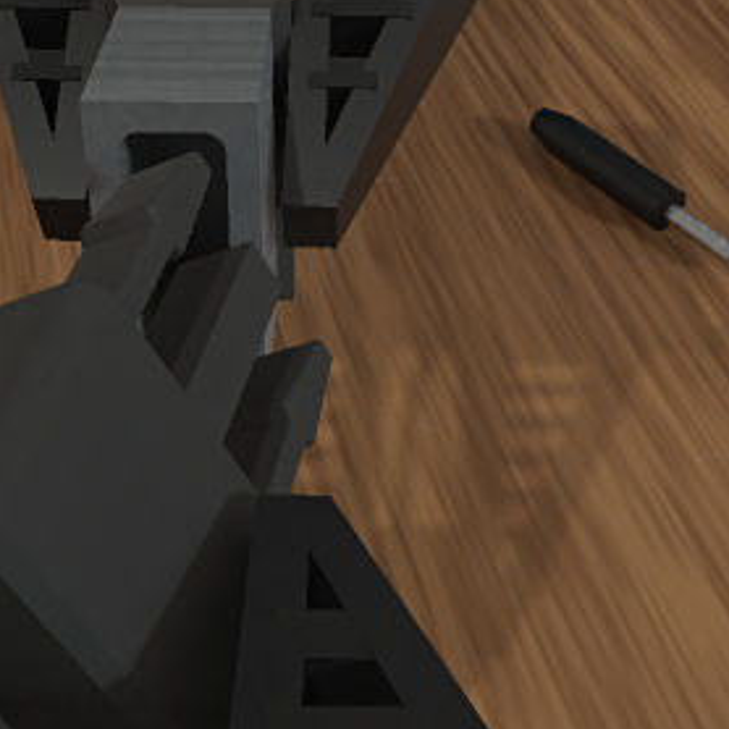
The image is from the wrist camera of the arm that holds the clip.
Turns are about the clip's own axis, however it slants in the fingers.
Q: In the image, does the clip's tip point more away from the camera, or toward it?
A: away
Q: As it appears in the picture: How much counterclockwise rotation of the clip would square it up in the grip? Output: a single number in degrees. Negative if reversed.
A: -29
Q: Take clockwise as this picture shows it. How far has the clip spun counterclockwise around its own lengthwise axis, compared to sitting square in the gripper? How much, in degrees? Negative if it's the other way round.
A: +29
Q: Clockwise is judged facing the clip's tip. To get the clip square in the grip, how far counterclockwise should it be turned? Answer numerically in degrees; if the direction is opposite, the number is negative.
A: +29
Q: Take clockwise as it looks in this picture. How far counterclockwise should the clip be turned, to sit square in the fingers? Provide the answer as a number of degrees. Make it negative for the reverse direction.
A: -29
